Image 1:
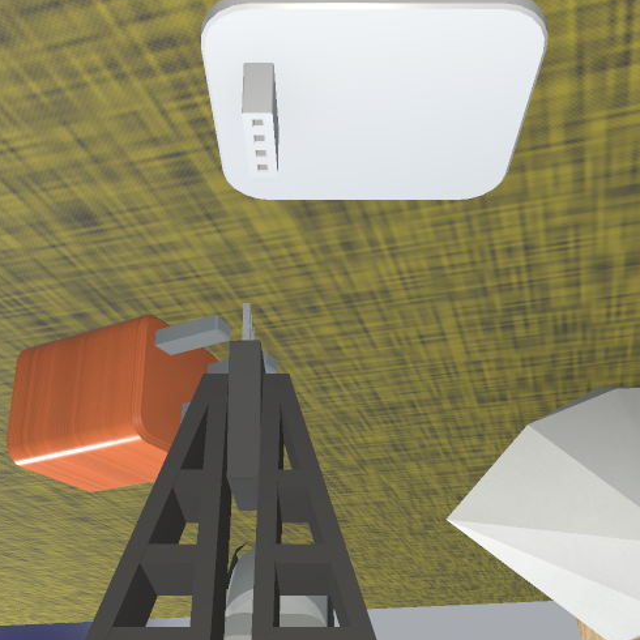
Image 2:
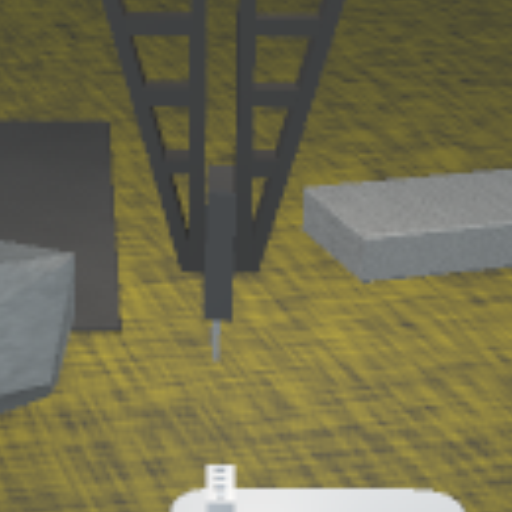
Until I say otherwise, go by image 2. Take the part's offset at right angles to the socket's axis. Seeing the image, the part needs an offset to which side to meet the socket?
The right

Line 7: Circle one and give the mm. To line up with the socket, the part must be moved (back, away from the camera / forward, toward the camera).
Back, away from the camera, 6.6 mm

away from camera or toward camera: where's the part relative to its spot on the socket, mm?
toward camera, 6.6 mm
